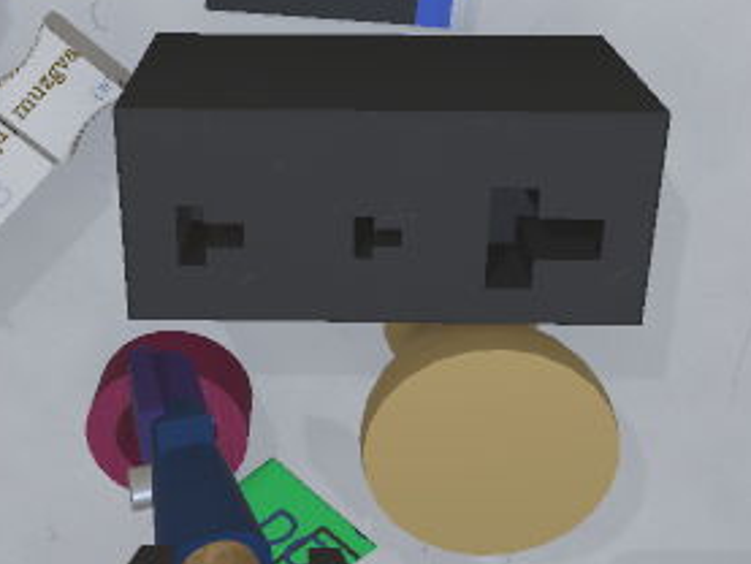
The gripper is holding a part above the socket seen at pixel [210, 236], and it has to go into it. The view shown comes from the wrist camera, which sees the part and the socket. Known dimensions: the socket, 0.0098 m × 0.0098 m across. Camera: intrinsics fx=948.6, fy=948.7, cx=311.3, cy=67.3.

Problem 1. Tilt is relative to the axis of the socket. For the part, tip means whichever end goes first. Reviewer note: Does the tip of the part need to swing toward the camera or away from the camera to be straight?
The tip needs to swing 6° toward the camera.
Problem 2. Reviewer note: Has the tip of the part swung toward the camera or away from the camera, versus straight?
The tip has swung 6° away from the camera.
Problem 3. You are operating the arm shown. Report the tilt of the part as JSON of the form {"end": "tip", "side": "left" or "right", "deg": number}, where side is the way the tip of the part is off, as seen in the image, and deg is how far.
{"end": "tip", "side": "left", "deg": 18}
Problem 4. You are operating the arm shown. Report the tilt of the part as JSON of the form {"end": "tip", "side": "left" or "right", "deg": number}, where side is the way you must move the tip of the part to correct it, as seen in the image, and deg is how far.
{"end": "tip", "side": "right", "deg": 18}
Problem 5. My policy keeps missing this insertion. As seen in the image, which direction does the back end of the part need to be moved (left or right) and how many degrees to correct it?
Left, 18 degrees
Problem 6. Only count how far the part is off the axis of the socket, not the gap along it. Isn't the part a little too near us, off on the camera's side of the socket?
No
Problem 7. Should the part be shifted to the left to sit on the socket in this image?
No
